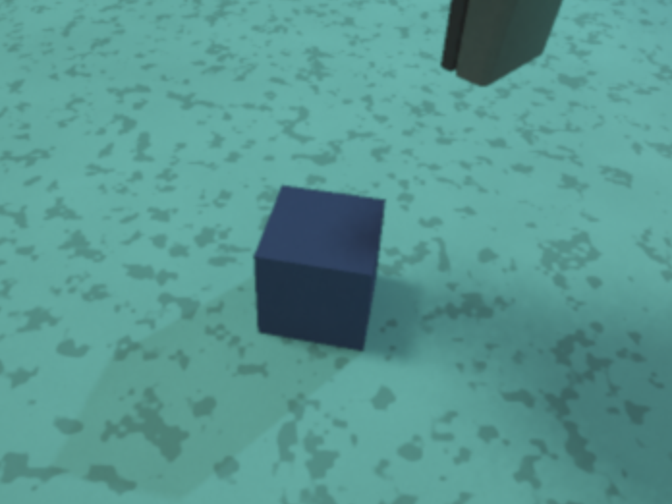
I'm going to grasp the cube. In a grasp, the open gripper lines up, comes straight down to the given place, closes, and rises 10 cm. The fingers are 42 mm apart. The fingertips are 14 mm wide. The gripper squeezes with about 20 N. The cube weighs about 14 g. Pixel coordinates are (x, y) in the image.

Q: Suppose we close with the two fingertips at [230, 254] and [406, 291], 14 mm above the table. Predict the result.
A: It's held firmly, and lifts cleanly.
